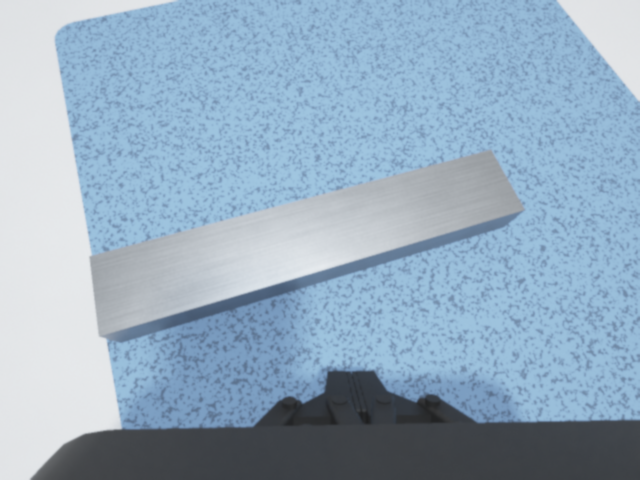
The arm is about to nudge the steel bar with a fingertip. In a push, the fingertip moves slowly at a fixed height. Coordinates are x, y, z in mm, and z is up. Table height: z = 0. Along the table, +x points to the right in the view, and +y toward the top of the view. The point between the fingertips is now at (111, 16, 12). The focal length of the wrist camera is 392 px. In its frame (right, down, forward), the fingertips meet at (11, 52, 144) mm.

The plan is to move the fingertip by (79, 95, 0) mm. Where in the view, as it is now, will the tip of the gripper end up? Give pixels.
(514, 164)

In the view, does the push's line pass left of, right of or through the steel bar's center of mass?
Right of it

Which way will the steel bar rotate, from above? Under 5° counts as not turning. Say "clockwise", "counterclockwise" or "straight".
counterclockwise

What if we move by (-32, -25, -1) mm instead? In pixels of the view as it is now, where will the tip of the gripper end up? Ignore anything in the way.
(260, 460)
